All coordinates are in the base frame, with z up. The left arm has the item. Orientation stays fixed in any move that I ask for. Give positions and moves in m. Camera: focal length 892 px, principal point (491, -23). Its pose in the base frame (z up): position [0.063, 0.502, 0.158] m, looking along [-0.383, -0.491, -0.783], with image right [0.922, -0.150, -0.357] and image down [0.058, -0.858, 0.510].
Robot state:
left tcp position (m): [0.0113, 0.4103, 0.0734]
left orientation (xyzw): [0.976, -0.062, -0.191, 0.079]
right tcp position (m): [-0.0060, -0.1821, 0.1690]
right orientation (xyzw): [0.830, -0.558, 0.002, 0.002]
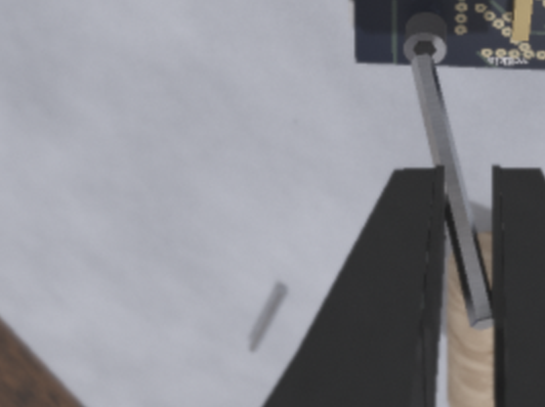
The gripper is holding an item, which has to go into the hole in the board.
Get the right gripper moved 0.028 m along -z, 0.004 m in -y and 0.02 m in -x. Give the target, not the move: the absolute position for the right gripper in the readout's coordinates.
[-0.0260, -0.1861, 0.1410]
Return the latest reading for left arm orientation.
[0.976, -0.062, -0.191, 0.079]
